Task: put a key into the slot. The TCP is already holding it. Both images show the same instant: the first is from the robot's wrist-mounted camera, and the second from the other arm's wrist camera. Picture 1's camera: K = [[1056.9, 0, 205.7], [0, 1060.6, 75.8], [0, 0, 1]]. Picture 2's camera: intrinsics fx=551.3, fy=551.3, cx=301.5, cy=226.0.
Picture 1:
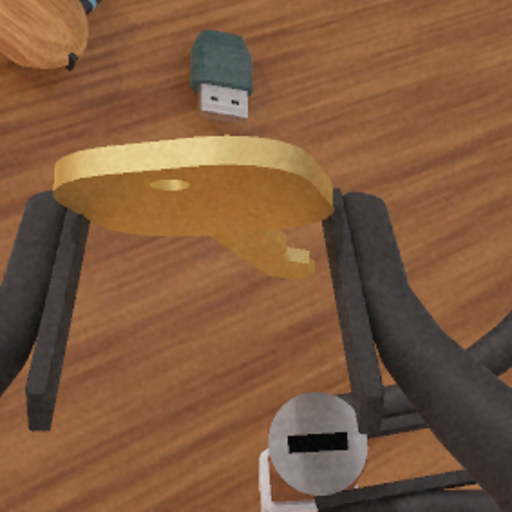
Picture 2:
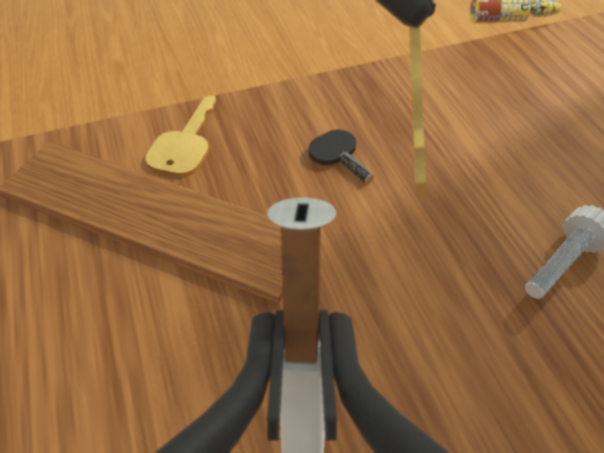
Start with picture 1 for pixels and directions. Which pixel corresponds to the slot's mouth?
(317, 442)
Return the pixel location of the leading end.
(299, 272)
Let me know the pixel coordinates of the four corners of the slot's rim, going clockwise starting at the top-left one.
(287, 435), (346, 431), (348, 449), (288, 453)
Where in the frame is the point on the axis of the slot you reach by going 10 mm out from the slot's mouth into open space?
(321, 429)
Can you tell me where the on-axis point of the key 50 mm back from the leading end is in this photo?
(185, 183)
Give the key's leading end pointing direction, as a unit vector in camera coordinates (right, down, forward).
[0.32, 0.35, 0.88]
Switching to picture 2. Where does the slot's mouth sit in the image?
(301, 212)
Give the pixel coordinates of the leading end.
(420, 195)
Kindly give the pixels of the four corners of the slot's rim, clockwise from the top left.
(297, 203), (309, 203), (305, 222), (293, 222)
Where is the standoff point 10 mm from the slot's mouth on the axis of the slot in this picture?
(301, 166)
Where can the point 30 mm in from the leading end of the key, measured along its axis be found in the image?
(414, 34)
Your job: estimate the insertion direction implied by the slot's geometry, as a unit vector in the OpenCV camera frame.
[0.01, 0.88, 0.47]
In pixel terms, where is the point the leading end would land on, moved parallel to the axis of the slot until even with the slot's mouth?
(418, 215)
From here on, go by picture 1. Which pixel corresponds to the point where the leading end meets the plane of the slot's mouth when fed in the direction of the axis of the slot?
(299, 280)
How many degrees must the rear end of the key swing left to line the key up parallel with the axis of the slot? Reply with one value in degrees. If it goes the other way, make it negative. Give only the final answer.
-16
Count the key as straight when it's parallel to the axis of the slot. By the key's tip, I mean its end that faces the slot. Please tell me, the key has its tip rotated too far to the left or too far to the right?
Too far to the right.
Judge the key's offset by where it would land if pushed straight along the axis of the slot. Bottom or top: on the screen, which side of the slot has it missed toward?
top
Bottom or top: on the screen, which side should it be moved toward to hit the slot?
bottom
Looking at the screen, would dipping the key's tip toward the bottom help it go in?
Yes
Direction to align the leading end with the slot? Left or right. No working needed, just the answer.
Right
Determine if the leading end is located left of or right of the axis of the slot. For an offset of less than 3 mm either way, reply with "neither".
neither
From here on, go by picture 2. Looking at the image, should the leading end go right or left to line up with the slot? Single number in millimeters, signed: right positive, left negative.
-23.3
